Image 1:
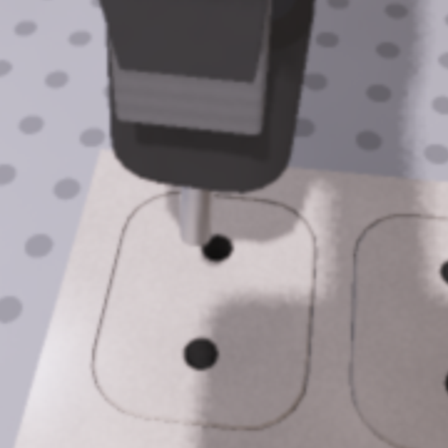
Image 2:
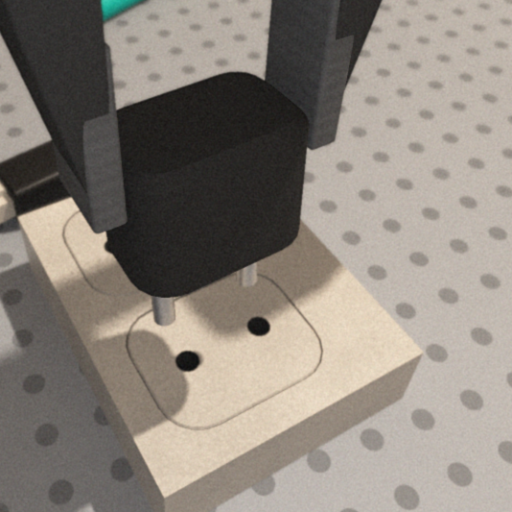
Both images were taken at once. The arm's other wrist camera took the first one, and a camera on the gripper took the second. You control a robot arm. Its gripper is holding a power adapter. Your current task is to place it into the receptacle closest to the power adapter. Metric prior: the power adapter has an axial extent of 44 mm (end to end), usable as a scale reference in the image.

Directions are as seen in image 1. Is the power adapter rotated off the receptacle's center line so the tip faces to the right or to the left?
left
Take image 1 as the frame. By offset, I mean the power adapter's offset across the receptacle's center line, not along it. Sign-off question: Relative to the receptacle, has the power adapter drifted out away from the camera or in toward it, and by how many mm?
Out away from the camera, 5.9 mm
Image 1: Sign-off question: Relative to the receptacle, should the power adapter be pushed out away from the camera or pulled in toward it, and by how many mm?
In toward the camera, 5.9 mm
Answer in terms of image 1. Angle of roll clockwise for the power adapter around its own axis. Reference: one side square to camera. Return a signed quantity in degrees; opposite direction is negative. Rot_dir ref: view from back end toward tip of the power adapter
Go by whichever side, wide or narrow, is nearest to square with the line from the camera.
5
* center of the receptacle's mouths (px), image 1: (209, 298)
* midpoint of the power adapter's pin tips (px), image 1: (204, 183)
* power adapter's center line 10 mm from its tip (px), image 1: (207, 137)
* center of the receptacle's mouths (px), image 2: (223, 343)
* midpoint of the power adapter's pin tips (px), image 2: (206, 299)
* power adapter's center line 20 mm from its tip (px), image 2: (203, 228)
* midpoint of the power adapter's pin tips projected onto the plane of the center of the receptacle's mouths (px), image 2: (203, 357)
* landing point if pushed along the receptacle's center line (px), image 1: (208, 266)
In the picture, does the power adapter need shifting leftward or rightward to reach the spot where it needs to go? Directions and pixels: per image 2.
It needs shifting rightward.
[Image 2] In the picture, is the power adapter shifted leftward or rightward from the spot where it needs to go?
It's shifted leftward.
